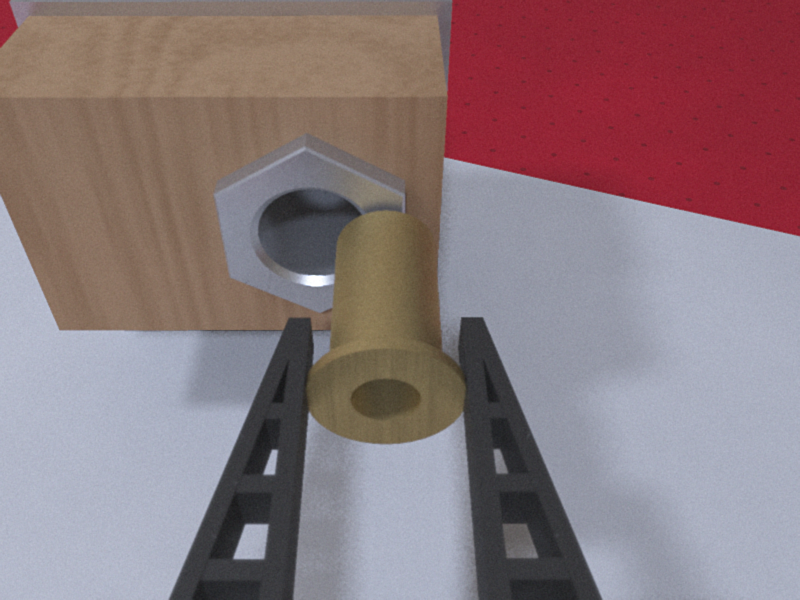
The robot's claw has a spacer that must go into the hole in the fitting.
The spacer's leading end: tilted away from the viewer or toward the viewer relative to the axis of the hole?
toward

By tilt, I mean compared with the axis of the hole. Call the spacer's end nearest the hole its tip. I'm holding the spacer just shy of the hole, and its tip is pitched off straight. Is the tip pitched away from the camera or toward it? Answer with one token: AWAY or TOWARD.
TOWARD

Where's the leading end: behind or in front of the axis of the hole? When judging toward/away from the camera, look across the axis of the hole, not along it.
behind

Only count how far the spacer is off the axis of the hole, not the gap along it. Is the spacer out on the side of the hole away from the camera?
Yes
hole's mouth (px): [313, 239]
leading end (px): [386, 248]
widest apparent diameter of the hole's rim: 112 px
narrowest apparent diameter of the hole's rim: 86 px
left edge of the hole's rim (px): [257, 235]
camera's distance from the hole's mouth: 12.9 cm
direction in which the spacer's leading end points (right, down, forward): [0.00, -0.72, 0.69]
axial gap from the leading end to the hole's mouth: 1 mm
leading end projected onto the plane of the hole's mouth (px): [386, 246]
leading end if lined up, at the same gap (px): [312, 241]
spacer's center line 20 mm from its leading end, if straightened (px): [386, 332]
